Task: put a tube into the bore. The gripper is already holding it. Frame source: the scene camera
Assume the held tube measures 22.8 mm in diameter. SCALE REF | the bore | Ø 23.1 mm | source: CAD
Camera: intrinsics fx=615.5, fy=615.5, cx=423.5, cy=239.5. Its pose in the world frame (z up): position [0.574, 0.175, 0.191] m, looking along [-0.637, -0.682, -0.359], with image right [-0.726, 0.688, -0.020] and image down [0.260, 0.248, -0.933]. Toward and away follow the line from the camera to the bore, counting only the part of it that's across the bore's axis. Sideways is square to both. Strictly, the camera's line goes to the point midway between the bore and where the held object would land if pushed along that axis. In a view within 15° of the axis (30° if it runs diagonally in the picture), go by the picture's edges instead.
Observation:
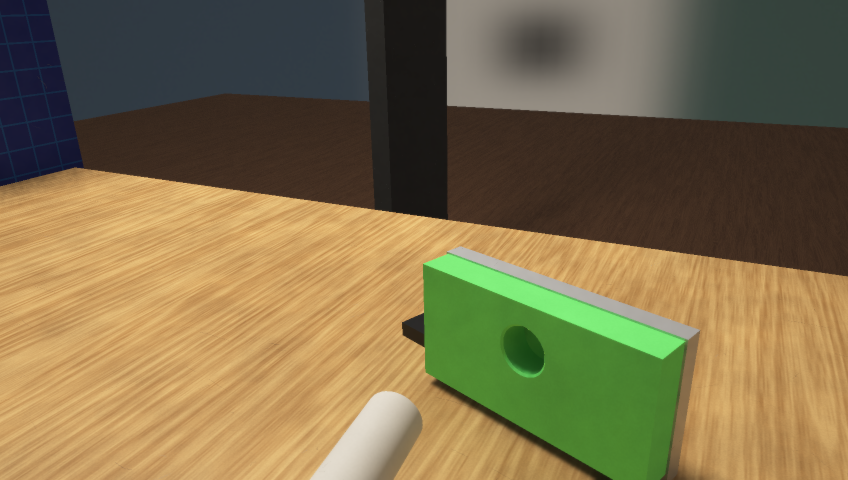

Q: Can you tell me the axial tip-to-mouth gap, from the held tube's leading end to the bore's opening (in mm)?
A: 70.6 mm

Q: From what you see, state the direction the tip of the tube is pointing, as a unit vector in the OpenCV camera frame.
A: [0.36, -0.36, 0.86]

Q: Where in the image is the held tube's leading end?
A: [394, 417]

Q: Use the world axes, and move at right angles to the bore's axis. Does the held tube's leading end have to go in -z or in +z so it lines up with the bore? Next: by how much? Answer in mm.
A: +z, 0.3 mm

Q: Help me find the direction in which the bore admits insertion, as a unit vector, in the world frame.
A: [-1.00, 0.00, 0.00]

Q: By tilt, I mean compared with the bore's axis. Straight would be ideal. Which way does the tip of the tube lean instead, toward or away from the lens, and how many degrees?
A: Away from the lens, 18°

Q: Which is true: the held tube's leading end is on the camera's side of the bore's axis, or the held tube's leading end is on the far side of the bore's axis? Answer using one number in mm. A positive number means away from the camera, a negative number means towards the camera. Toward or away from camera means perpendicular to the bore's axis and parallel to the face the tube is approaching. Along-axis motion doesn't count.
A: +3.8

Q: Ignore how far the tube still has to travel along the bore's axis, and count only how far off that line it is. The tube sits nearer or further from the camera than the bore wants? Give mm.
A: Further, 3.8 mm.

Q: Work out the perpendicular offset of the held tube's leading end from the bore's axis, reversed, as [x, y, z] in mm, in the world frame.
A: [0.0, 5.0, 0.3]

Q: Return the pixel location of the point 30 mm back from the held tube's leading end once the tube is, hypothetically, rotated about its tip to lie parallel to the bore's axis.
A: [329, 455]

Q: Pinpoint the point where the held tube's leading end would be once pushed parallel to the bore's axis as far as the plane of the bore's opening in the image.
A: [513, 347]

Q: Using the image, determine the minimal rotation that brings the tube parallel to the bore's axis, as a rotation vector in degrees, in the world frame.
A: [0, -1, -25]

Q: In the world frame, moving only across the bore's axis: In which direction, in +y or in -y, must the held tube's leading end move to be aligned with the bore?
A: +y

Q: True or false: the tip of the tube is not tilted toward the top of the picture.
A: False

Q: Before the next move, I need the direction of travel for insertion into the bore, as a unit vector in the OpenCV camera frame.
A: [0.73, -0.26, 0.64]

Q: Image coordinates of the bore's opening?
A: [521, 351]
